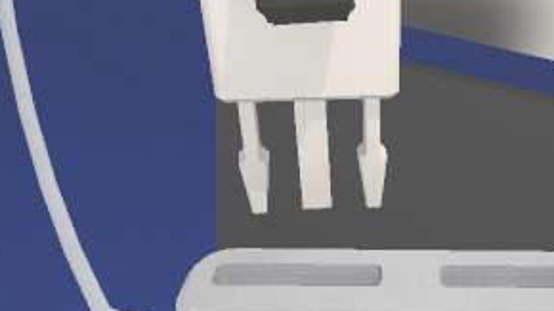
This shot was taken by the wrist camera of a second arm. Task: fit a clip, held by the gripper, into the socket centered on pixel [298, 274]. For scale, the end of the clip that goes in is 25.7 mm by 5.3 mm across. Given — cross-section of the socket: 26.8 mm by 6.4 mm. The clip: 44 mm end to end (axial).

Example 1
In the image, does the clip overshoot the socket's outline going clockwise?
No.
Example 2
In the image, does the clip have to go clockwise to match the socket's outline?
Yes.
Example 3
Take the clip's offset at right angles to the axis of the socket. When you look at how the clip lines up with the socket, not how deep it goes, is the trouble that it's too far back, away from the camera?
Yes
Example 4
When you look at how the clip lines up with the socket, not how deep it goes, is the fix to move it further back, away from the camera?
No
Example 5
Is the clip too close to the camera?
No.
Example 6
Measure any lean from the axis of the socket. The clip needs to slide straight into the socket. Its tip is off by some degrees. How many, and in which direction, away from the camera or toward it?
5 degrees, away from the camera.
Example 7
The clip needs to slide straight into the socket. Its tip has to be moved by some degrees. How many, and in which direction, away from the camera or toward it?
5 degrees, toward the camera.
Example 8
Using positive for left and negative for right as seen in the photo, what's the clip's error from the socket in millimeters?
-4.3 mm
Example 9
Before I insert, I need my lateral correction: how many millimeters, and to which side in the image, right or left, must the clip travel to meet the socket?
4.3 mm, left
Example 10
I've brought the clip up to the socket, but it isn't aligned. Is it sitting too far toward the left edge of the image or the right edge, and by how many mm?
The right edge, 4.3 mm
